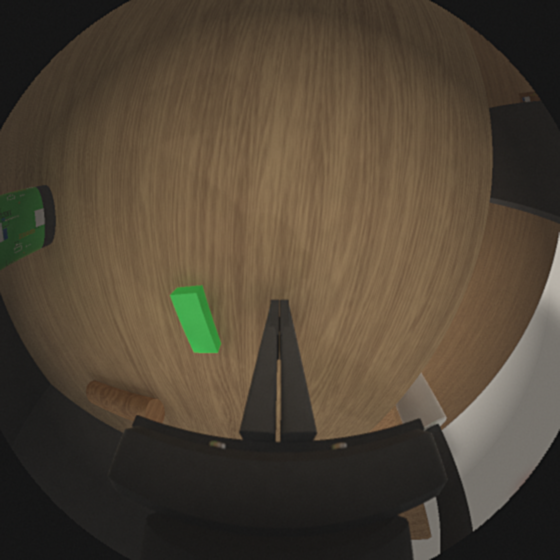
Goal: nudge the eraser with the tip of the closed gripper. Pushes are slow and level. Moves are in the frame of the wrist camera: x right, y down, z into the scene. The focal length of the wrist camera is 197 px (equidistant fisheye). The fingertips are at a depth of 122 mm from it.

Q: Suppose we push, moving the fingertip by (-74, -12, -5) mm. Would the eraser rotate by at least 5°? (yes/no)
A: yes
